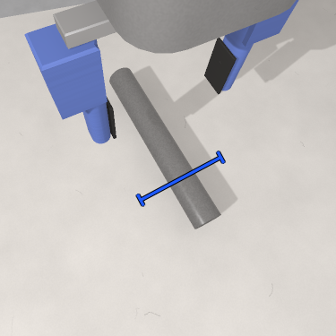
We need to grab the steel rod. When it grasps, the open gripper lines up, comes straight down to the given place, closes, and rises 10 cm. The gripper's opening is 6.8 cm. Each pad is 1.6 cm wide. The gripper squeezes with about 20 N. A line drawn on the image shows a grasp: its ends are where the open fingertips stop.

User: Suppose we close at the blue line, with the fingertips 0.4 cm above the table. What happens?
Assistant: It's held firmly, and lifts cleanly.
